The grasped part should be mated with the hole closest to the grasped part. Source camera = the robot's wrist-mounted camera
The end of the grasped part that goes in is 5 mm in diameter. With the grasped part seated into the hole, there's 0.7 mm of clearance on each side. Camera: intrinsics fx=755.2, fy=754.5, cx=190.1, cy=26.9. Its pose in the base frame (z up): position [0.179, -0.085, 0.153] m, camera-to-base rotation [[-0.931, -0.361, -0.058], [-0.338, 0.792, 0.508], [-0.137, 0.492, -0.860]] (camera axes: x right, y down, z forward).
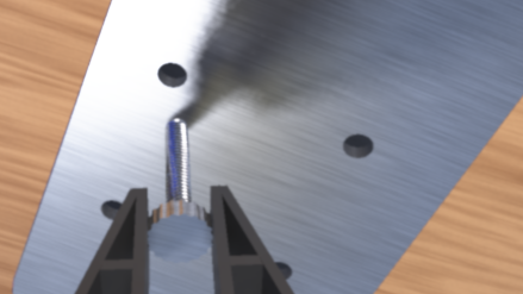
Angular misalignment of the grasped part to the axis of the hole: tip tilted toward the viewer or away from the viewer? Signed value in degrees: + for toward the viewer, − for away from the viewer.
-3
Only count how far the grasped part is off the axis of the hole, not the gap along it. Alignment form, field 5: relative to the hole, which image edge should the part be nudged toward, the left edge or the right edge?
Left edge
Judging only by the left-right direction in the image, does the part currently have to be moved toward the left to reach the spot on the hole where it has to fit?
Yes
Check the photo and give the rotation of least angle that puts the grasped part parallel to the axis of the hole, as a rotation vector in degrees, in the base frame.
[-4, 9, 0]
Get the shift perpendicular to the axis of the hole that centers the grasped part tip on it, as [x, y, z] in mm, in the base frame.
[5.3, -12.0, 0.0]
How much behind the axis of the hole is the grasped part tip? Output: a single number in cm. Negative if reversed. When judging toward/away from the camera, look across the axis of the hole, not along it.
1.26
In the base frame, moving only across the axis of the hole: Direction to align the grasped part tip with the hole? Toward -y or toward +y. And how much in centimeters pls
-y, 1.20 cm
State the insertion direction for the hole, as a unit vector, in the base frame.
[0.00, 0.00, -1.00]
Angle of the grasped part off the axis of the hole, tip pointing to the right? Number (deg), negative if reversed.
-10
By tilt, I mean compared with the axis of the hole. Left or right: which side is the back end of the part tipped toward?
Right
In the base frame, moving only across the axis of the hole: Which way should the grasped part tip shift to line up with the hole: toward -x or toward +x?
+x
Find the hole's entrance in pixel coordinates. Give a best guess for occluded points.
[172, 75]
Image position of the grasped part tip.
[176, 127]
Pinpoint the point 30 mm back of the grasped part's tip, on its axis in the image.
[179, 228]
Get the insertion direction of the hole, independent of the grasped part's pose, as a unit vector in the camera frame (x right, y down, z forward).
[0.14, -0.49, 0.86]
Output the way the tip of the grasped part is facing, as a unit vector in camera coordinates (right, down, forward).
[-0.04, -0.49, 0.87]
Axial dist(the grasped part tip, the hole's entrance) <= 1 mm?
yes
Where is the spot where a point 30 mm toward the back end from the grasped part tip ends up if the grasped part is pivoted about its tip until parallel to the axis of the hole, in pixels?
[150, 228]
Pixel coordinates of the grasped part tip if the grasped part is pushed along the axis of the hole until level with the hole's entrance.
[176, 126]
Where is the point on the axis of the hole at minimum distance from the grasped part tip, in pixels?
[171, 76]
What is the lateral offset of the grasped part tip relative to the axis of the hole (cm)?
1.31 cm
